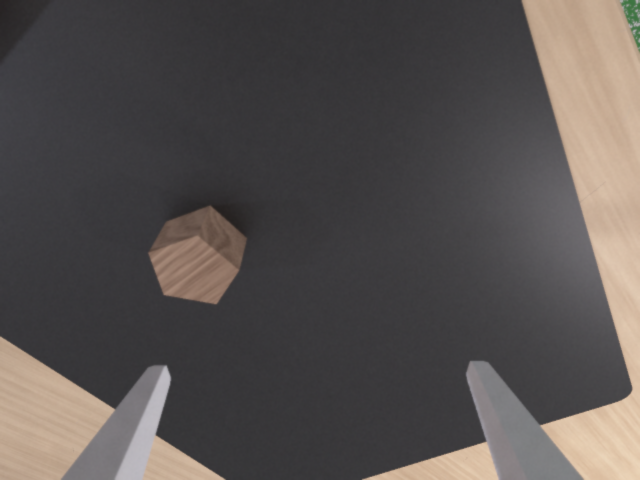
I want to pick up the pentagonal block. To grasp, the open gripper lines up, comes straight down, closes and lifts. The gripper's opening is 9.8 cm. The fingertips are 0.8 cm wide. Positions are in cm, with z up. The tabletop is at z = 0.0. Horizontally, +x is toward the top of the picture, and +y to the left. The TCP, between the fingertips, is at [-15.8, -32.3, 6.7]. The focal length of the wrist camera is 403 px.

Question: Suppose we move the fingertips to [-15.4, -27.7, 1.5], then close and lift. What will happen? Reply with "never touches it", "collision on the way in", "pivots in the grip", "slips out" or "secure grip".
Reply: secure grip

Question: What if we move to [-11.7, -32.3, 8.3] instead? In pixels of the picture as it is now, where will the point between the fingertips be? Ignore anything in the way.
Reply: [319, 313]
